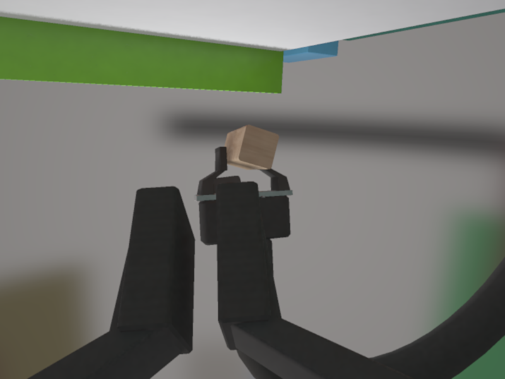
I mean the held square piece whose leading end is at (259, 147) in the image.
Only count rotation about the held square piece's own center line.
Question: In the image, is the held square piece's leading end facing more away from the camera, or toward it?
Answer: toward
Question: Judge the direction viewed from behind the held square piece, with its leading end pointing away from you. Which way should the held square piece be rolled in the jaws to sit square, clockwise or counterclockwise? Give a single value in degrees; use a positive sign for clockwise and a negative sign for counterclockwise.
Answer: +17
